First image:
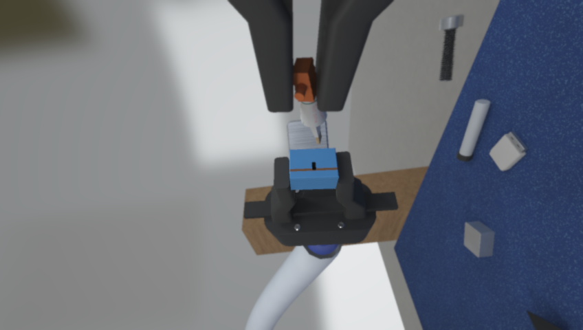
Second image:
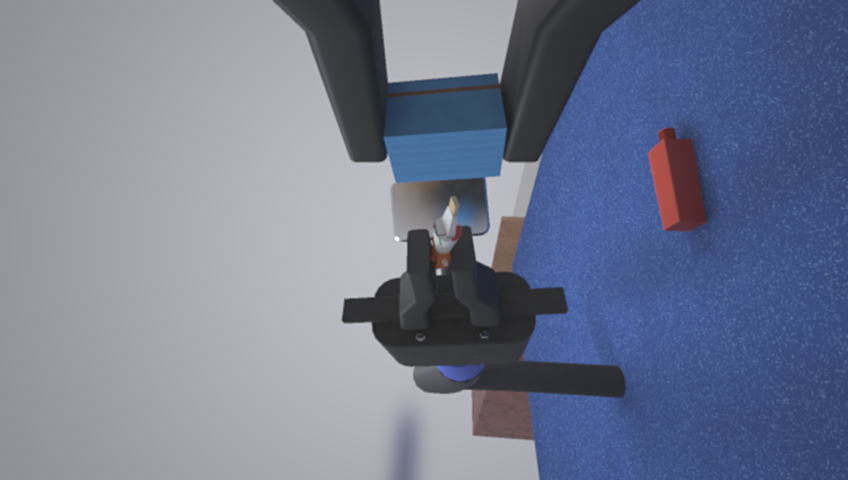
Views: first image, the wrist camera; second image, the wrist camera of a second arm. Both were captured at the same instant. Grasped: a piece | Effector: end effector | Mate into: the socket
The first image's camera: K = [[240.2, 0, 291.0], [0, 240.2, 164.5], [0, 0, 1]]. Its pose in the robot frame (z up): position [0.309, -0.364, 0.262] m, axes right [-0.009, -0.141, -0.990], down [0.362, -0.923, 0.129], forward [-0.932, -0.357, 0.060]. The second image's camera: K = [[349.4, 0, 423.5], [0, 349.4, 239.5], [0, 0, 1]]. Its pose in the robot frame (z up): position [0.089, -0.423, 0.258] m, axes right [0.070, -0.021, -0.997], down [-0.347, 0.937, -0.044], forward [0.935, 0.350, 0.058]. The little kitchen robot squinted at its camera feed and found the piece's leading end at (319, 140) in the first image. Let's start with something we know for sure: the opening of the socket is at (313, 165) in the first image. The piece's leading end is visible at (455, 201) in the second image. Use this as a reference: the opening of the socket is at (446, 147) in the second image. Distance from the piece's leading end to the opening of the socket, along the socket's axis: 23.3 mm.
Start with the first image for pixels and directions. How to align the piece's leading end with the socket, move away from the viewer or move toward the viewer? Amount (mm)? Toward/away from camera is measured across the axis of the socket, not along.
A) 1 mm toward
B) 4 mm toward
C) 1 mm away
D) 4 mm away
A
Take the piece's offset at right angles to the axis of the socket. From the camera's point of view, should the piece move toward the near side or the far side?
Toward the near side.
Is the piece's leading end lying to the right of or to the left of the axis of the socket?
Right
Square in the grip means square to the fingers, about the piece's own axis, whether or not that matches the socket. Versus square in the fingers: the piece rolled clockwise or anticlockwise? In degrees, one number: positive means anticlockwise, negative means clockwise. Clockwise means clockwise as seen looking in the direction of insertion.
-15
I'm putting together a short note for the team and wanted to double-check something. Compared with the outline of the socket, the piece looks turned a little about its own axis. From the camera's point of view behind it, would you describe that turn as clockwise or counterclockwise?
Clockwise
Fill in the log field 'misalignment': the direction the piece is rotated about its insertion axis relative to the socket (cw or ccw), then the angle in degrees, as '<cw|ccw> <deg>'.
cw 15
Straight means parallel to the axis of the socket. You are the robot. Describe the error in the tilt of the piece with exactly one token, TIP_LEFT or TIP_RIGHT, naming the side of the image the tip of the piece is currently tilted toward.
TIP_RIGHT
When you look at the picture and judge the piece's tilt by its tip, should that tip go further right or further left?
The tip should go further left.
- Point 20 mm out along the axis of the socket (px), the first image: (315, 145)
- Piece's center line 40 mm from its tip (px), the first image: (302, 69)
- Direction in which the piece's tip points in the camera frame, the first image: [0.23, 0.49, 0.84]
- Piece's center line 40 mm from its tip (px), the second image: (439, 259)
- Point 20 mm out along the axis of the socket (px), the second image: (449, 192)
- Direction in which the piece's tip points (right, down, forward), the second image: [0.09, -0.52, -0.85]
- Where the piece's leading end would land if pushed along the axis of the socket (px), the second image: (453, 149)
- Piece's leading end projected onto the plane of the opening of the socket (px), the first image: (316, 164)
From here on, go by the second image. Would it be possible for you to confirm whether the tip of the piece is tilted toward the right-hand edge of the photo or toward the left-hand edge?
It is tilted toward the right-hand edge.
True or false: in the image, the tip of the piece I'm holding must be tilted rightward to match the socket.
False
